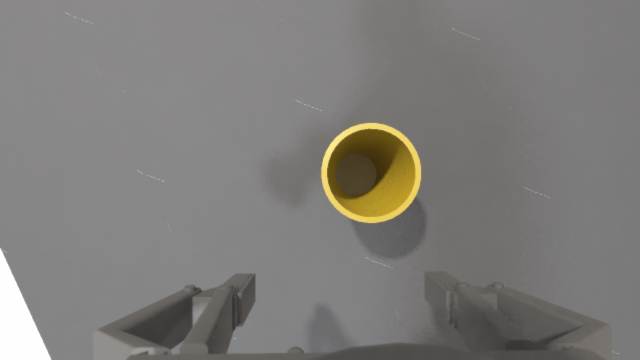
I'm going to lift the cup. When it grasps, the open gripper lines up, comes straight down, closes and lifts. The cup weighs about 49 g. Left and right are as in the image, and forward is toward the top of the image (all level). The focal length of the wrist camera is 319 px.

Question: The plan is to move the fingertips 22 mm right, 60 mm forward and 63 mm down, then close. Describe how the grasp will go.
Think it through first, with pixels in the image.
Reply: Open fingertips: (303, 173) and (425, 172)
Their height above the table: 60 mm
Way in: clear.
The fingers overlap it by 30 mm from their tips.
Width at the pads: 61 mm
Once gripped, the pads press on it about 5° from head-on.
Weight: about 49 g
Center of mass: (361, 173), 2 mm horizontally from the middle of where it's gripped
The pads can hold that.
Answer: It's held firmly, and lifts cleanly.

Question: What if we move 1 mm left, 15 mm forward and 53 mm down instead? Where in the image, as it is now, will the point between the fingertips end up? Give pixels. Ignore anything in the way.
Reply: (333, 237)

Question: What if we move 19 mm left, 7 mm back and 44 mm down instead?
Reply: (307, 274)
